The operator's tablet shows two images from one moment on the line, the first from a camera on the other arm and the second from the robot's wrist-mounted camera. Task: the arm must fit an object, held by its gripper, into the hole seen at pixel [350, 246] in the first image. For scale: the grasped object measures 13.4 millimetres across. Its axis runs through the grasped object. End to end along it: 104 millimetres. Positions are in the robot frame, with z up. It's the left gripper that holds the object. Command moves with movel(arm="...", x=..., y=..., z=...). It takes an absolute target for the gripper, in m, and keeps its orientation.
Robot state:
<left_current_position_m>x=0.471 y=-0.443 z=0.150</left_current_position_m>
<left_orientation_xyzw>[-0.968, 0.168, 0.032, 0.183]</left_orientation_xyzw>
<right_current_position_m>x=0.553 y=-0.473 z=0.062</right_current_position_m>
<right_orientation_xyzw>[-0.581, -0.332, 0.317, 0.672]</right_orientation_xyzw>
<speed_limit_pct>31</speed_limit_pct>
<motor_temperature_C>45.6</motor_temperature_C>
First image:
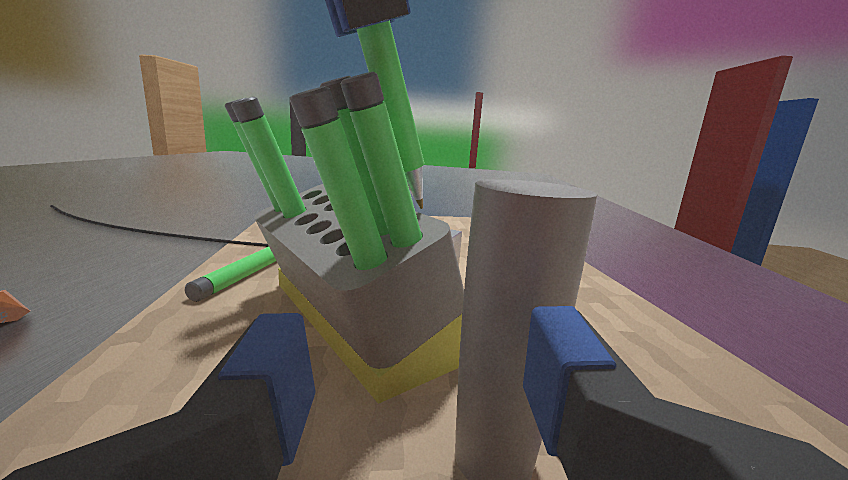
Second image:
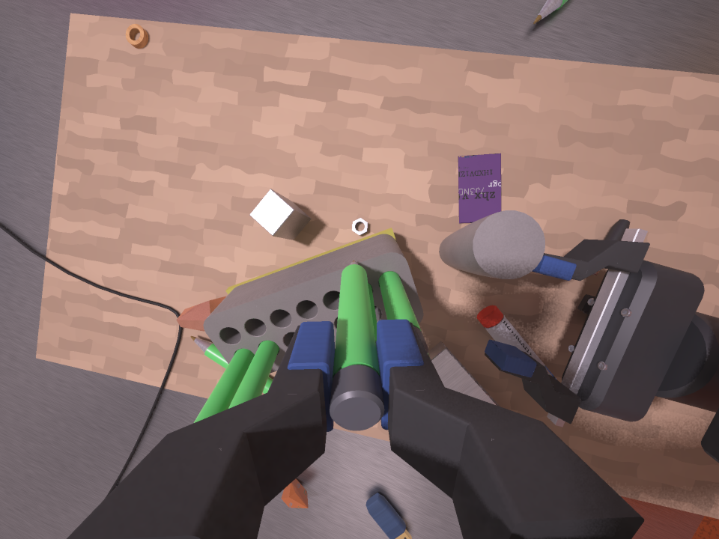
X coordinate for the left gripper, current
0.471 m
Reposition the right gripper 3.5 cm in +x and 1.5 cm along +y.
movel(arm="right", x=0.588, y=-0.458, z=0.062)
